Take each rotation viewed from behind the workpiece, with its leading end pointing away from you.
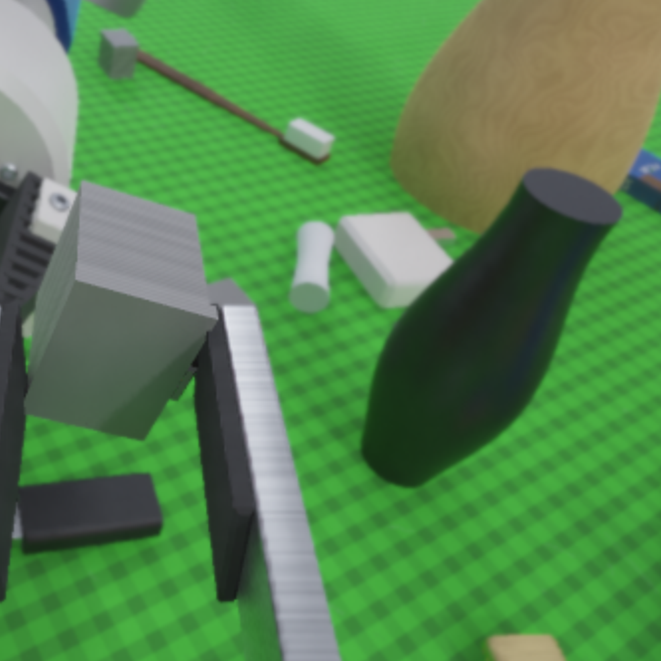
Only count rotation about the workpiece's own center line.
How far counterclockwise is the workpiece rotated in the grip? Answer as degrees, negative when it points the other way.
-19.9

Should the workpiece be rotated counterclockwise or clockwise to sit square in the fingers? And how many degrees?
19.9° counterclockwise
